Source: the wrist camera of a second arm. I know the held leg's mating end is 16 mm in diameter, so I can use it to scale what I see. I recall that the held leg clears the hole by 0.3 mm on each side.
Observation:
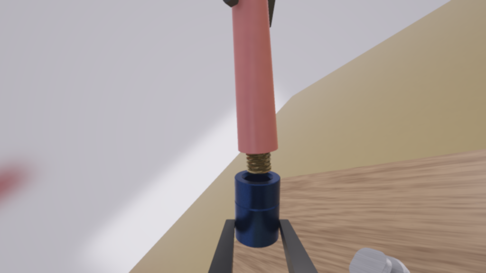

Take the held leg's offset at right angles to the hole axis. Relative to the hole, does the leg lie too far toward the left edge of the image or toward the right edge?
It lies too far toward the right edge.
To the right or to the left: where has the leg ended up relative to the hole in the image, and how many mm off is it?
To the right, 1.1 mm
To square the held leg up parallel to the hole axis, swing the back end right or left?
Right
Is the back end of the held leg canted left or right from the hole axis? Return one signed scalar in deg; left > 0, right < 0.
4
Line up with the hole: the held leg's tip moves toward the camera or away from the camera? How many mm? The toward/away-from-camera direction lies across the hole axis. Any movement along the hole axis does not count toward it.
Toward, 1.8 mm
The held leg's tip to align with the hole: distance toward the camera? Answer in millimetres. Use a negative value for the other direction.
1.8
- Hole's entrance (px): (257, 176)
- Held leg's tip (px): (259, 169)
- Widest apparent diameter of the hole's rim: 26 px
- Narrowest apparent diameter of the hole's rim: 9 px
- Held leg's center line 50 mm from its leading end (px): (254, 89)
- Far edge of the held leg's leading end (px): (259, 166)
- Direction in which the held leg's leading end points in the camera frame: [0.07, 0.98, 0.19]
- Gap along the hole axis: 3.5 mm
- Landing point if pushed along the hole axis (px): (259, 175)
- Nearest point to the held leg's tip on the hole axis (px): (257, 170)
